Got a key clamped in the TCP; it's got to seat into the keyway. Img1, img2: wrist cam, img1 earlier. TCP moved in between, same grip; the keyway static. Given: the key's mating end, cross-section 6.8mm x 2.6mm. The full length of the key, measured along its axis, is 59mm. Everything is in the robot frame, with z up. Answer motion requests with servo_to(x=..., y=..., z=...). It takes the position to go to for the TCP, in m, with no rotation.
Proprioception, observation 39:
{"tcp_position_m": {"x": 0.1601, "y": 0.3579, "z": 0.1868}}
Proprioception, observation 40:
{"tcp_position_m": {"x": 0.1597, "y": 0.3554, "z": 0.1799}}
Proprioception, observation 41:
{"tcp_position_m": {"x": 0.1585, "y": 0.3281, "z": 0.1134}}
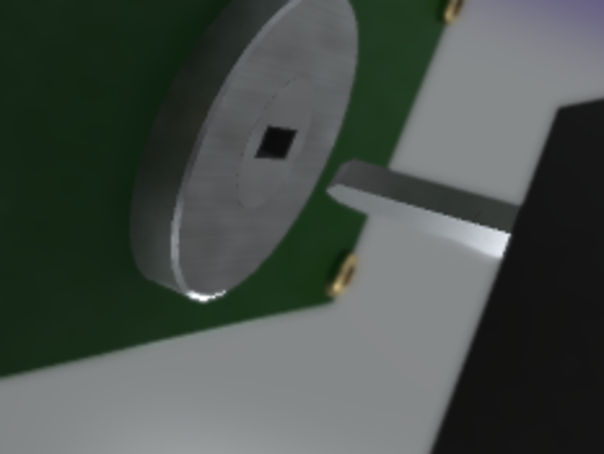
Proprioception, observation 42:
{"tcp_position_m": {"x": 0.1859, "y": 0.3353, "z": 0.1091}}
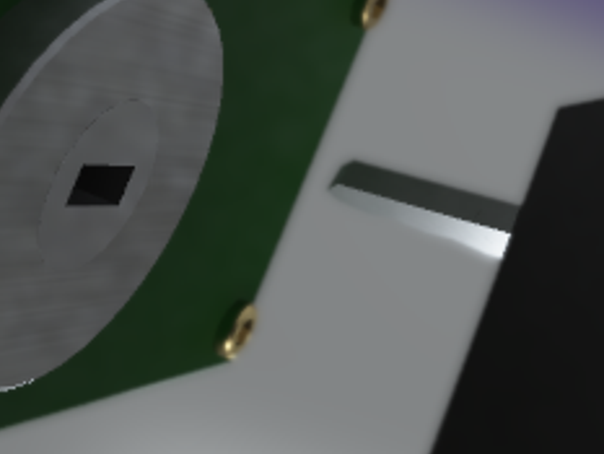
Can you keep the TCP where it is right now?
servo_to(x=0.1859, y=0.3353, z=0.1091)
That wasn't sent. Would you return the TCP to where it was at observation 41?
servo_to(x=0.1585, y=0.3281, z=0.1134)
